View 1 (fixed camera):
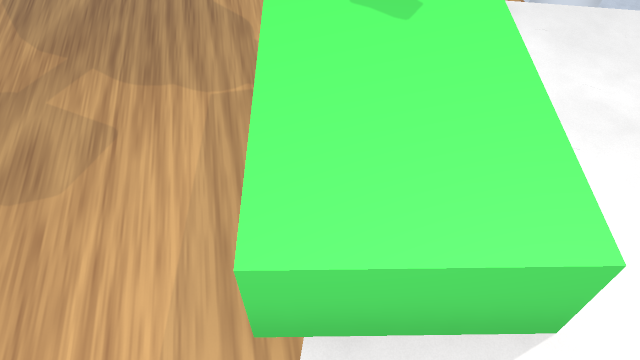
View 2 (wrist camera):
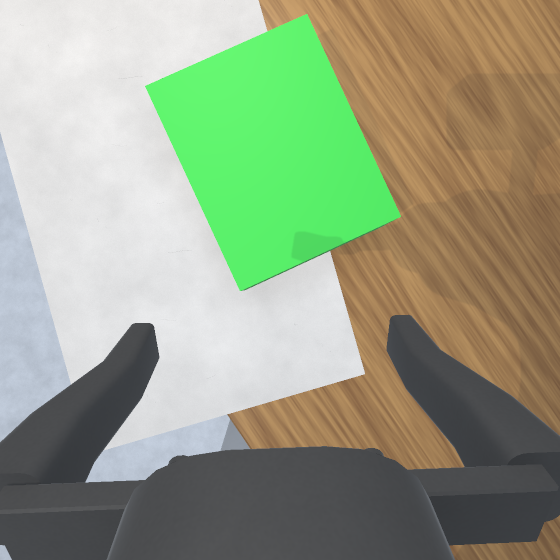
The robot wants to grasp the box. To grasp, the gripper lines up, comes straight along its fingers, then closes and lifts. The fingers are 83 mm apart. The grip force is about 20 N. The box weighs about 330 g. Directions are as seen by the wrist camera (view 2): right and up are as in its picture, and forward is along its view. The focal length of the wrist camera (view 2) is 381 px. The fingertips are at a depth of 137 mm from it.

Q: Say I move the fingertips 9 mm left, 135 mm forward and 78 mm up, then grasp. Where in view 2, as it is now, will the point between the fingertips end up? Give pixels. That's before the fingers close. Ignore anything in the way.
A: (264, 200)

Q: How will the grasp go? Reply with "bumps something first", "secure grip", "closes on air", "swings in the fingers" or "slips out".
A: closes on air

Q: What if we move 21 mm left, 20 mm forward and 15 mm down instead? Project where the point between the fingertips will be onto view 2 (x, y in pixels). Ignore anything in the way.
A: (223, 368)
